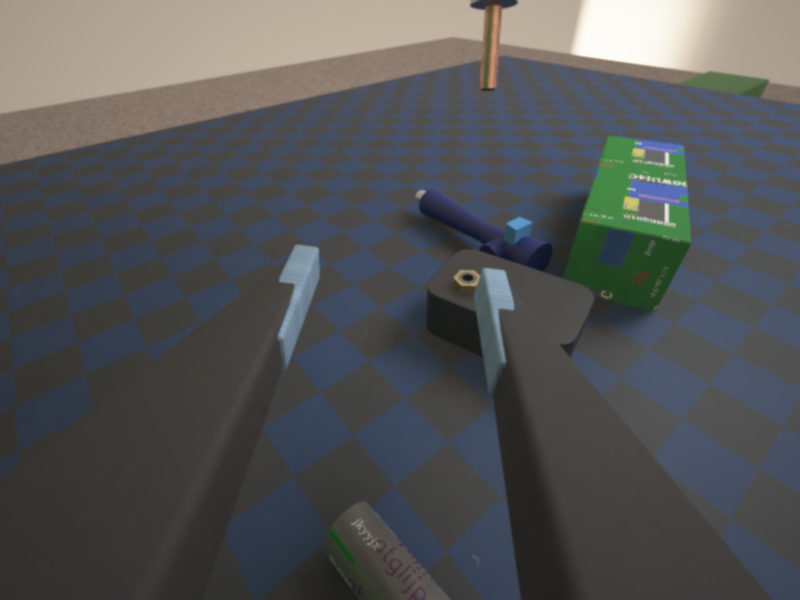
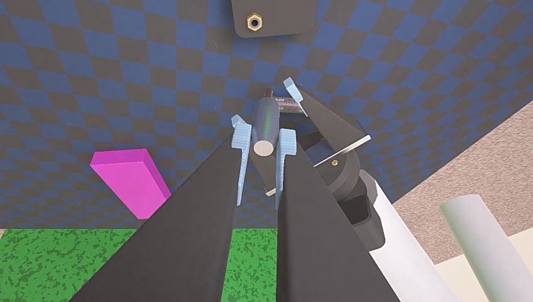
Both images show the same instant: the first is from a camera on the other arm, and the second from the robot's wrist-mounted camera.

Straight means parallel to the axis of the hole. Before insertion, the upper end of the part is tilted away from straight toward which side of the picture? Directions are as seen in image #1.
Left
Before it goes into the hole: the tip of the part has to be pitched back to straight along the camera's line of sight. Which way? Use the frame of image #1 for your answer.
Away from the lens
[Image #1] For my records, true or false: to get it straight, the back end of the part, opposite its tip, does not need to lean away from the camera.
True
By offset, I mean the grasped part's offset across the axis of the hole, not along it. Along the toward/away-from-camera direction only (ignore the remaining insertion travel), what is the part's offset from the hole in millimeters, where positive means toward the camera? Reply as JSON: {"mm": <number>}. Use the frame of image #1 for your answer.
{"mm": 5}
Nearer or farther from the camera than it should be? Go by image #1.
nearer
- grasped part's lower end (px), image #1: (487, 91)
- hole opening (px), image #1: (467, 277)
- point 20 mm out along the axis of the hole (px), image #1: (472, 230)
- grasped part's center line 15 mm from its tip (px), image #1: (492, 19)
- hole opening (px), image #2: (254, 23)
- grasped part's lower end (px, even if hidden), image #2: (268, 90)
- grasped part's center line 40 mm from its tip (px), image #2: (264, 136)
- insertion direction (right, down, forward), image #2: [-0.11, -0.78, 0.61]
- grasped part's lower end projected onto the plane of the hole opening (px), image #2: (258, 29)
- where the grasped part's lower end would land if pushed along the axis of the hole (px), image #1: (467, 285)
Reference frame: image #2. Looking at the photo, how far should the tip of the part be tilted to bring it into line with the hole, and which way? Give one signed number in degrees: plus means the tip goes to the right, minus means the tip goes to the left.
-7°
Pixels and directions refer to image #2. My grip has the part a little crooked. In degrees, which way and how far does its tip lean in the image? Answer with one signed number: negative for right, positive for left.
-7°
